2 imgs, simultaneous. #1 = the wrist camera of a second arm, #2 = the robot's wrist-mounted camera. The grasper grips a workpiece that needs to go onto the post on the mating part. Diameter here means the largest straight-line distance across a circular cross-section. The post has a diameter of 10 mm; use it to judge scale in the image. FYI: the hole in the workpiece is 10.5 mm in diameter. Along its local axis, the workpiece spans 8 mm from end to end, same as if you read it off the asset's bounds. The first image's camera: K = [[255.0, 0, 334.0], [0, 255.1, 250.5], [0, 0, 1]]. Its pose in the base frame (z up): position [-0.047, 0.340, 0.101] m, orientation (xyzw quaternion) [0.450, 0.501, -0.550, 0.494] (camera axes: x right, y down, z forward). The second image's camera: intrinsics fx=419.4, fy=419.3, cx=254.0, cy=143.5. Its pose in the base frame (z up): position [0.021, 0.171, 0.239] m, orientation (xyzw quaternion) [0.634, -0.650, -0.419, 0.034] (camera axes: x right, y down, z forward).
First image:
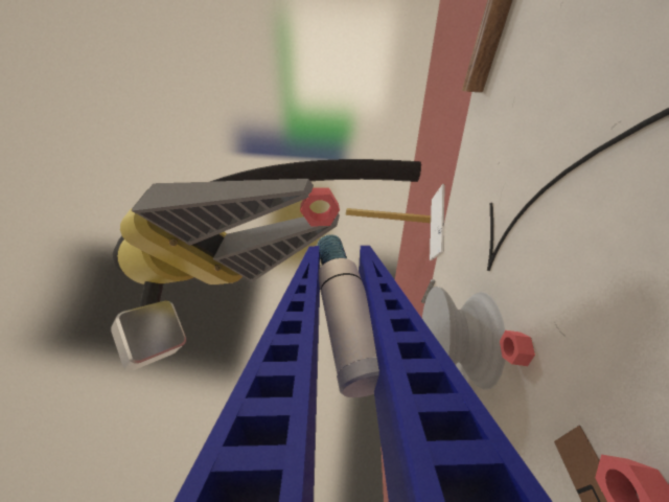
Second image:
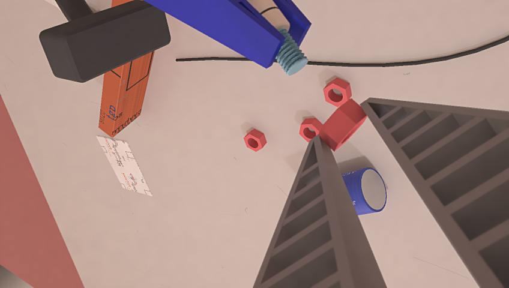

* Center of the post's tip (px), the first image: (329, 243)
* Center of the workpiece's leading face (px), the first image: (320, 210)
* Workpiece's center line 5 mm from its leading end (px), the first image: (319, 206)
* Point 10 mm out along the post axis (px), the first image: (325, 228)
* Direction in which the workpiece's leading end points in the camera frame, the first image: [0.08, 0.55, -0.83]
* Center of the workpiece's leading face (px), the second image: (333, 117)
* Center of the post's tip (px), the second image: (298, 67)
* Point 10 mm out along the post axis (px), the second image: (313, 89)
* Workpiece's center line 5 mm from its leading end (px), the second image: (344, 126)
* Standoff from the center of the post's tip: 23.0 mm
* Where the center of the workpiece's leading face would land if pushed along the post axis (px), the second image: (297, 67)
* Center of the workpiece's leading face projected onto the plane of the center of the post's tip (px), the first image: (329, 243)

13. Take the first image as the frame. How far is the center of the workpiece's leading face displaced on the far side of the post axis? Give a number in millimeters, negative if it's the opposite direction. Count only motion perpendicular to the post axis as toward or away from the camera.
0.0

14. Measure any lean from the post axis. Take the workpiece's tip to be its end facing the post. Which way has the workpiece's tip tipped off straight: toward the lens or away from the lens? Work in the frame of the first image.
Toward the lens, by 11°.

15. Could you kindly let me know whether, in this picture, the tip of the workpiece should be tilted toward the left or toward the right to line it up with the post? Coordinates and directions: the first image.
The tip should be tilted toward the right.
